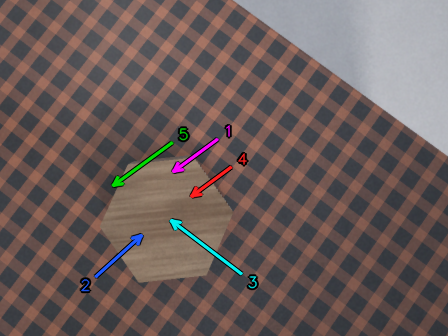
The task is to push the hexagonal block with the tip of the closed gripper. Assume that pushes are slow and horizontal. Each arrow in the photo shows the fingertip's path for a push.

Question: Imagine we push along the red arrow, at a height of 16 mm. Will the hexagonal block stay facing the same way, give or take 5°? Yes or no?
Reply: Yes
